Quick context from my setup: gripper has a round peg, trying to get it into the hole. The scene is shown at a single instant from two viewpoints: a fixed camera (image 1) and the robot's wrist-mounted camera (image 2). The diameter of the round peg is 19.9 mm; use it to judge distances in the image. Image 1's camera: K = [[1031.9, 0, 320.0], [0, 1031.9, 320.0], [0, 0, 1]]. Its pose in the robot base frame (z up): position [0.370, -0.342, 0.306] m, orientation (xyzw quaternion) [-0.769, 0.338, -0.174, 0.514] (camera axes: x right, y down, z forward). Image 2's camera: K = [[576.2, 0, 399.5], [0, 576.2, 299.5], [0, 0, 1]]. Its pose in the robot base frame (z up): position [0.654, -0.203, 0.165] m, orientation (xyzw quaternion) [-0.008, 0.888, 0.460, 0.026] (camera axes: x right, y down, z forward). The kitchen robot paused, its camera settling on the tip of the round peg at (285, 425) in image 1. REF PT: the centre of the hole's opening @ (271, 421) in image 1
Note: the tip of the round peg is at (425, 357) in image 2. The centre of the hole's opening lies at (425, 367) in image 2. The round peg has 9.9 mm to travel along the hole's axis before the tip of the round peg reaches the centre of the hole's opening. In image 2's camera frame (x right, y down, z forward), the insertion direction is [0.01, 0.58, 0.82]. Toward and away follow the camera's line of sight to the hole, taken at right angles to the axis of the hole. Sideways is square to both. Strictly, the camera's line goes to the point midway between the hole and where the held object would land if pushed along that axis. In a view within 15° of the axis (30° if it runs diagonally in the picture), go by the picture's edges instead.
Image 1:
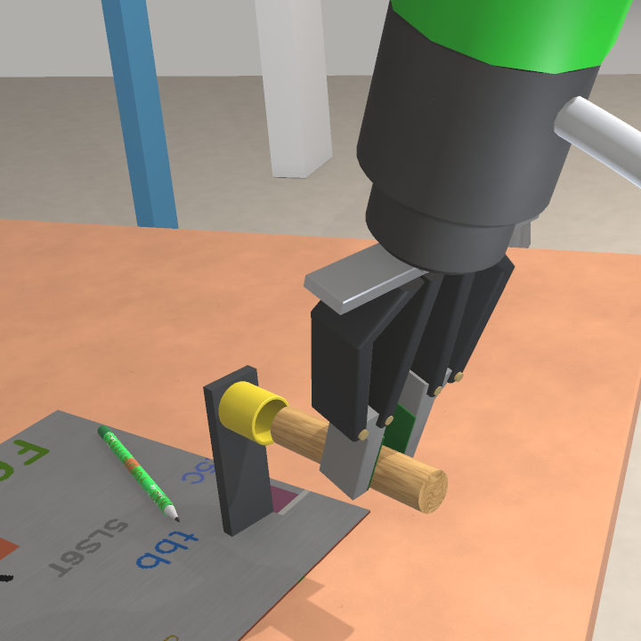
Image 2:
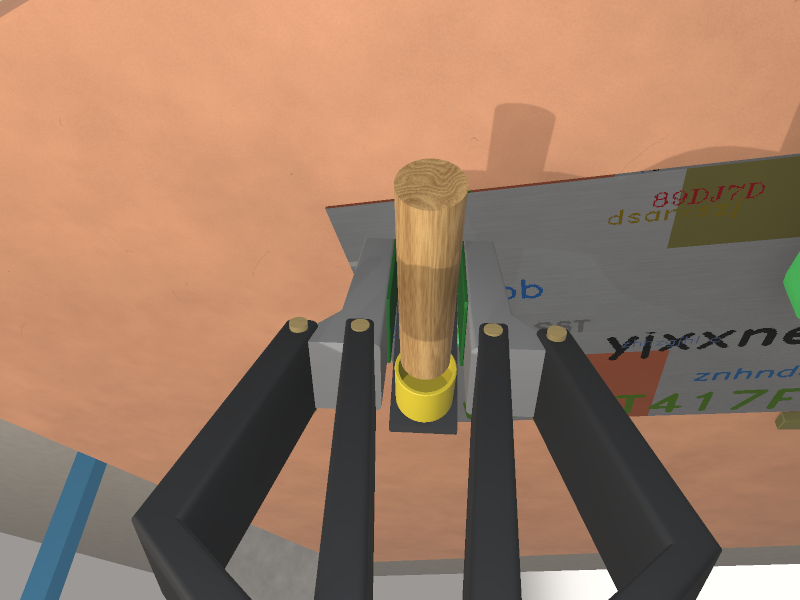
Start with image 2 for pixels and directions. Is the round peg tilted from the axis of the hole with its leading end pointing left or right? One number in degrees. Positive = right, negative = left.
0
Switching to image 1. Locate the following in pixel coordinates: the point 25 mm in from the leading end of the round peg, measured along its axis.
(321, 441)
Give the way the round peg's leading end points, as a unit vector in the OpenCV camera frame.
[-0.70, -0.24, 0.67]
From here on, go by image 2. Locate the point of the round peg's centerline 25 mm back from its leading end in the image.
(426, 323)
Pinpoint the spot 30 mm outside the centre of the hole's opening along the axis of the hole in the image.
(427, 328)
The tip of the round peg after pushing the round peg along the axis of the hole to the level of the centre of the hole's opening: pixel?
(424, 369)
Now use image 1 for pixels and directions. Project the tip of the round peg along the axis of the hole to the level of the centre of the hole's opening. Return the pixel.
(272, 419)
